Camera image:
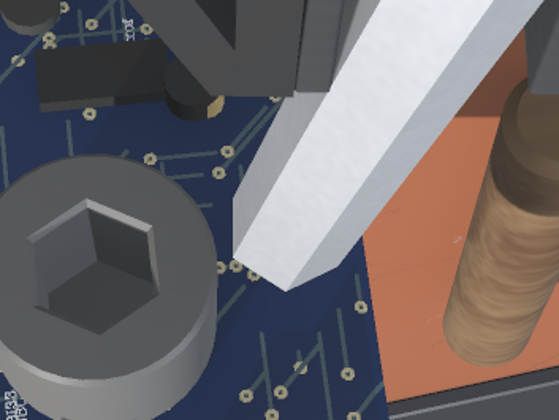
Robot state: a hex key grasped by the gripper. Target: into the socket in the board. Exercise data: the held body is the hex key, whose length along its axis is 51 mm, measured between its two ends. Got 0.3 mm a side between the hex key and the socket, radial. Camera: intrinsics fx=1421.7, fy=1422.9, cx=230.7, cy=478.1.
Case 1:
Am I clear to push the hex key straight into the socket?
Not yet. Swing the hex key's back end 11° left, pivoting on its tip. Roll it 7° counterclockwise, as seen from its back end. Shift the hex key 13 mm left and 1 mm toward the camera. Then slide it straight in.
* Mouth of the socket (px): (92, 266)
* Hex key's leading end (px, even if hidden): (283, 235)
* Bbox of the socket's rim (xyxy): [33, 207, 152, 325]
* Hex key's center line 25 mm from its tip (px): (401, 51)
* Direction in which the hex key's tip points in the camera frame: [-0.22, 0.23, 0.95]
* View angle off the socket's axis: 23°
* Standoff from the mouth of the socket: 2 mm
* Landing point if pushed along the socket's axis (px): (281, 245)
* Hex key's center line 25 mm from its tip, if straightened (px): (309, 45)
